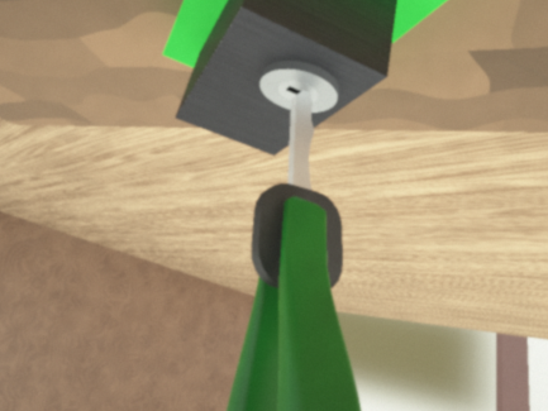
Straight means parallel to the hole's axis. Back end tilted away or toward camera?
toward

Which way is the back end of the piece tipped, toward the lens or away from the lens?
Toward the lens

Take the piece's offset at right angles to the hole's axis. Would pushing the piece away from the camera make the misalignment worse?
No

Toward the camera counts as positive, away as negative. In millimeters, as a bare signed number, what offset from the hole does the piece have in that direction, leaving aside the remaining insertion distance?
2

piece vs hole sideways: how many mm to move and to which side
2 mm, left

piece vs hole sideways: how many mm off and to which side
2 mm, right

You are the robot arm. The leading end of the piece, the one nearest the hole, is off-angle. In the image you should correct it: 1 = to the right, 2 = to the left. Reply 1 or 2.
1

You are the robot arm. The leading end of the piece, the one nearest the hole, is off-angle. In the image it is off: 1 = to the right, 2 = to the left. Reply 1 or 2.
2
